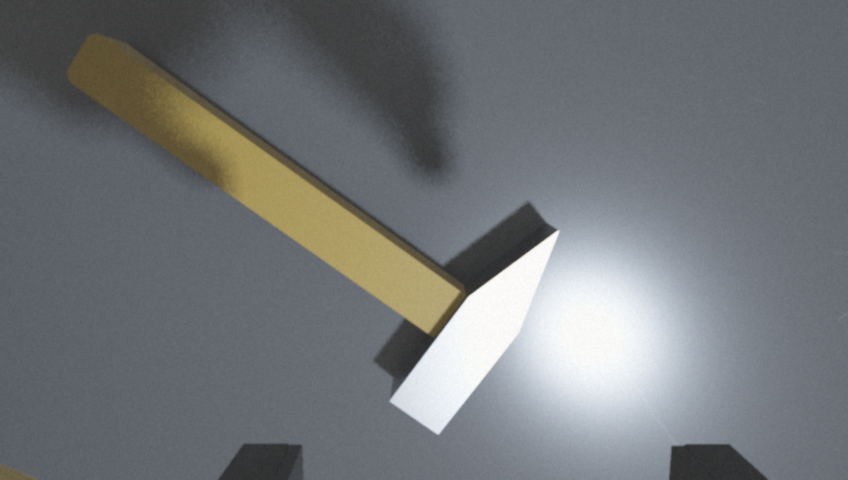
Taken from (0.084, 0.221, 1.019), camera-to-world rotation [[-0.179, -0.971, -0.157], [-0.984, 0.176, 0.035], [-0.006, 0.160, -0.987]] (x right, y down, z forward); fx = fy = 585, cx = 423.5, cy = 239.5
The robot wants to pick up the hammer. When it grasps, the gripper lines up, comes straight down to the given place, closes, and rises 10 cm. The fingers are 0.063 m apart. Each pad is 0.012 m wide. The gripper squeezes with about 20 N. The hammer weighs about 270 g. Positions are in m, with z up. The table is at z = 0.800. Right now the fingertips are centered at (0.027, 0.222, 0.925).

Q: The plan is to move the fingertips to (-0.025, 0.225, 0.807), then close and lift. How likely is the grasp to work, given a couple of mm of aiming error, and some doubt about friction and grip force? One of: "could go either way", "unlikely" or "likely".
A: unlikely

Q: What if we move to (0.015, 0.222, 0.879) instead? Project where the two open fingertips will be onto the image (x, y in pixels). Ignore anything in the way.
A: (351, 415) and (599, 416)
